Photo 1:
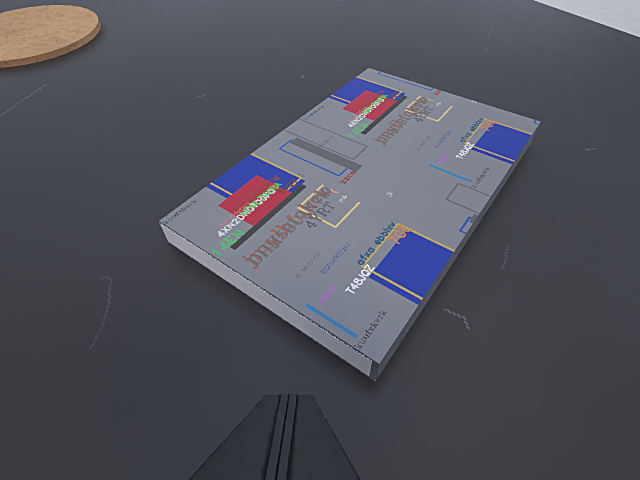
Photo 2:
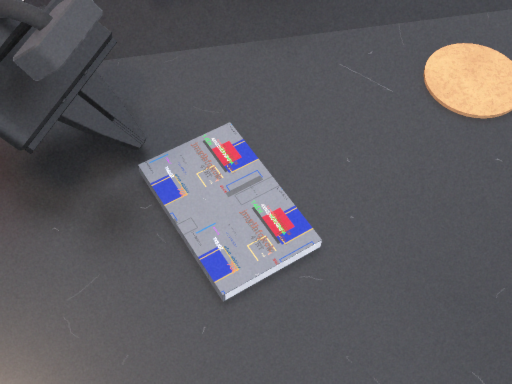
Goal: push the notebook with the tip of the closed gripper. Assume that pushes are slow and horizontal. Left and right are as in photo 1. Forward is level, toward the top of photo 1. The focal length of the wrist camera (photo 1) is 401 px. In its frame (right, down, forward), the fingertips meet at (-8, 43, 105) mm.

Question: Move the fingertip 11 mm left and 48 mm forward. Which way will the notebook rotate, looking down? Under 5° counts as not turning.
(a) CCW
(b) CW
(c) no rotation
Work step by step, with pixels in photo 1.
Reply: The push goes from (289, 404) to (264, 259).
In photo 1, it goes mostly up.
The center of mass is at (370, 177).
The push's line passes left of the center of mass.
Pushing up, left of the center of mass, turns it clockwise.
Answer: b

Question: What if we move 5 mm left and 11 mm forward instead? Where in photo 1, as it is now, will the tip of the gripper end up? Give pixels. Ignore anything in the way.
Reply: (274, 363)
